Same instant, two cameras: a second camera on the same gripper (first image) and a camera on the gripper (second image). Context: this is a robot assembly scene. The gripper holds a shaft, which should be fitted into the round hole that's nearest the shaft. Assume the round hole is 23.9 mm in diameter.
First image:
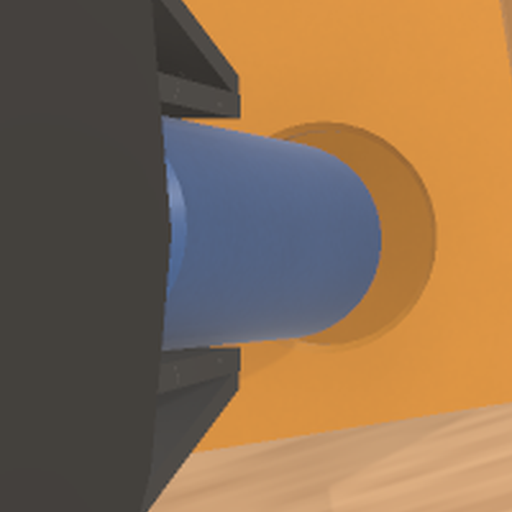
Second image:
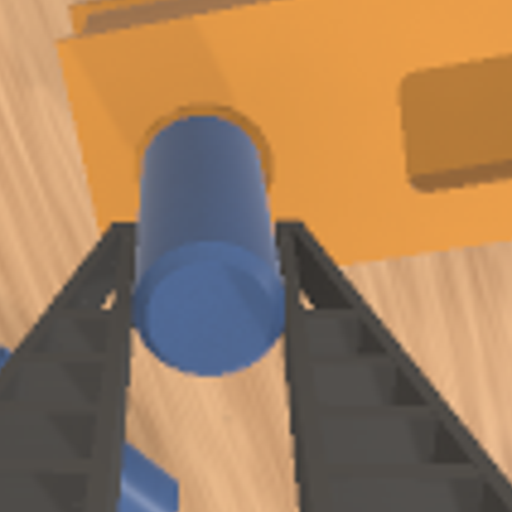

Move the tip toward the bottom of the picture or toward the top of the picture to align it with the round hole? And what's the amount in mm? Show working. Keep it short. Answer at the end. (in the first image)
Tip at (292, 241), round hole at (323, 237)
Gap along the axis ≈ 3.9 mm
Pushed straight in, it lands at (304, 241)
Its miss has a component of 4.5 px toward the bottom of the picture
Scale that way ≈ 9.07 px/mm
Offset = 4.5 / 9.07 = 0.5 mm
Answer: Up, 0.5 mm
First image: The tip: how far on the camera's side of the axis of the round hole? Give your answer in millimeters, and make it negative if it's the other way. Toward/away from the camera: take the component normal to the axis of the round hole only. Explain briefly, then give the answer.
The first image: tip at (292, 241), round hole at (323, 237)
The second image: tip at (200, 167), round hole at (202, 170)
Let g be the gap along the axis, d the offset away from the first image's camera, and s the offset downward in the first image
s ≈ 0.5 mm
In the first image it looks 3.2 mm out along the axis: 0.32 g + 0.95 d = 3.2
In the second image it looks -0.5 mm out along the axis: 0.37 g - 0.93 d - 0.06 s = -0.5
Solving: g = 3.9 mm, d = 2.1 mm
Answer: -2.1
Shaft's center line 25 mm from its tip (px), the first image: (200, 236)
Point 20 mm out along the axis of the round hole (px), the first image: (256, 235)
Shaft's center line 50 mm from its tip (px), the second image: (208, 299)
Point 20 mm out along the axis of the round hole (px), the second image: (204, 215)
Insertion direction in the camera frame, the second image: [0.08, -0.42, 0.90]
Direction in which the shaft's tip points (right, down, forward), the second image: [0.08, -0.42, 0.90]
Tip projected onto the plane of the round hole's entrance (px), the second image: (200, 159)
